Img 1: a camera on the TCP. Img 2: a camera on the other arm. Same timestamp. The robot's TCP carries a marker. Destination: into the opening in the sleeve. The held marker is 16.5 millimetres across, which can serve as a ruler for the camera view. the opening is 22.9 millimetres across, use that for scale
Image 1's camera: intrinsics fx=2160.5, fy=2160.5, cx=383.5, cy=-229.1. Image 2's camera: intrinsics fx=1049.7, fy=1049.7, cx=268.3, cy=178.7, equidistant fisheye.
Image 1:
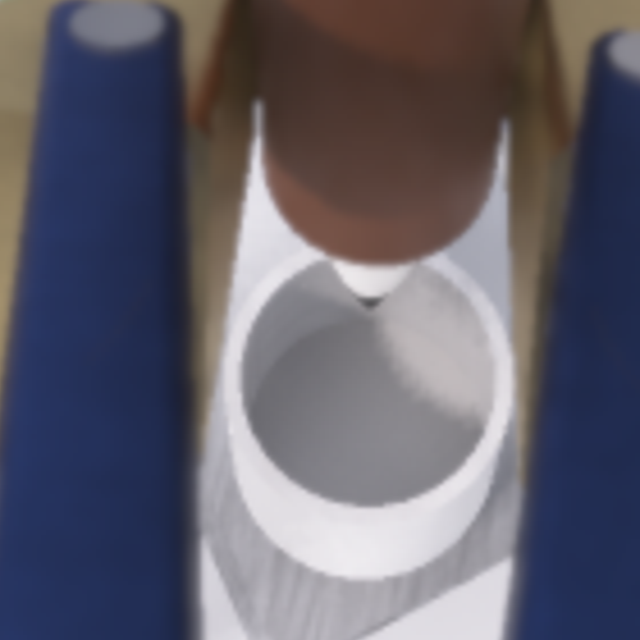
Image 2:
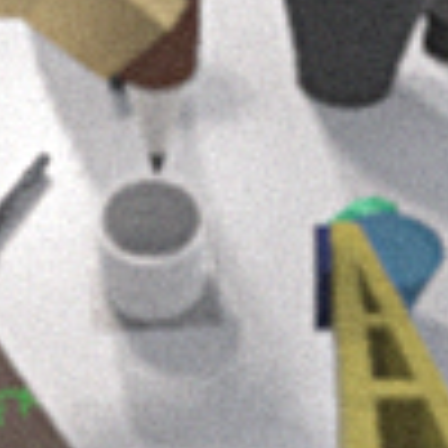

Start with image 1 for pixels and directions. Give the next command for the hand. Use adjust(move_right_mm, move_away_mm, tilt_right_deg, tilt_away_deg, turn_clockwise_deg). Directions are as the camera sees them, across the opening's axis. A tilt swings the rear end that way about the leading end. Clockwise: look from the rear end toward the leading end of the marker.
adjust(0.2, -1.5, 0, 0, 0)
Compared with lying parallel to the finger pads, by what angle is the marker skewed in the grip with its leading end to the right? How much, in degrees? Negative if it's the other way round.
-0.1
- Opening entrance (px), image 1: [368, 374]
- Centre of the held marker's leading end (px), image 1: [370, 299]
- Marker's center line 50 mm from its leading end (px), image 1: [385, 51]
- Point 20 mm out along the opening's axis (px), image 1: [372, 305]
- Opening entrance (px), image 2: [151, 217]
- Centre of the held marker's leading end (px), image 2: [157, 171]
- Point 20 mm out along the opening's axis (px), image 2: [150, 160]
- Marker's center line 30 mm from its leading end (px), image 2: [156, 71]
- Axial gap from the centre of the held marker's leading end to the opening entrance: 17.0 mm
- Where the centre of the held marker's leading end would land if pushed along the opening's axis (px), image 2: [157, 219]
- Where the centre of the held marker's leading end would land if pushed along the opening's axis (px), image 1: [366, 358]
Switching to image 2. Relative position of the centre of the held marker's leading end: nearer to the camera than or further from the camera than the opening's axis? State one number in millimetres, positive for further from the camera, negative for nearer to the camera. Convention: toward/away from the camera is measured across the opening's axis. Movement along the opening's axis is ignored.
-0.4
